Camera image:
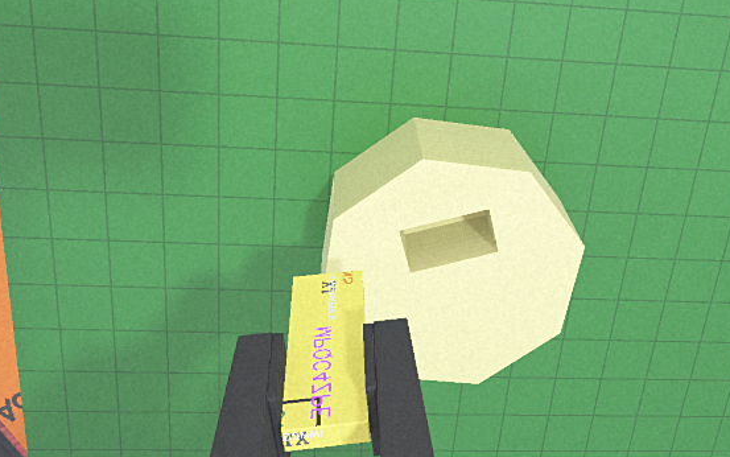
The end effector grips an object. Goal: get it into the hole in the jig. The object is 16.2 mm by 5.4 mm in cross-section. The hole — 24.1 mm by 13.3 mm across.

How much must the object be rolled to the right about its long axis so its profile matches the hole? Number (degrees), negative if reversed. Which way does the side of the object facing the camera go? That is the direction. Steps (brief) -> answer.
Across its leading end, its midline runs from (294, 285) to (362, 278)
Matched to the hole, that would run from (296, 289) to (362, 274)
So it's rolled about 9° to the right
Answer: -9
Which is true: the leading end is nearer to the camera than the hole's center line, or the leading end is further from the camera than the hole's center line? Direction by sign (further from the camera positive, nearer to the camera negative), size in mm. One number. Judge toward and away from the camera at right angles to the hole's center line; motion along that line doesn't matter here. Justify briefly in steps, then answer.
Leading end at (329, 282), hole at (449, 241)
Gap along the axis ≈ 17.8 mm
Pushed straight in, it lands at (329, 243)
Its miss has a component of 11.4 px nearer to the camera
Scale that way ≈ 3.34 px/mm
Offset = 11.4 / 3.34 = 3.4 mm
Answer: -3.4
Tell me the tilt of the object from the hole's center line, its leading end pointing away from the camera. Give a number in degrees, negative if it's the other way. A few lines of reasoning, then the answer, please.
If it were straight, the object would be seen about 33° from end-on
It's seen about 36° from end-on
Its rear end leans 36 - 33 = 3° further from the camera, so its leading end points nearer to the camera
Answer: -3
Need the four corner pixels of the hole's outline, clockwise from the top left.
(398, 230), (489, 208), (498, 251), (410, 273)
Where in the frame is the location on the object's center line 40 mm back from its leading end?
(326, 405)
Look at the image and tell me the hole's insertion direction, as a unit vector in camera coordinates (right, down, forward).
[-0.10, -0.39, 0.92]
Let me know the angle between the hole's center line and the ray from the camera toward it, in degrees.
31 degrees
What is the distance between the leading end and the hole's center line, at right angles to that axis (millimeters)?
31.1 mm
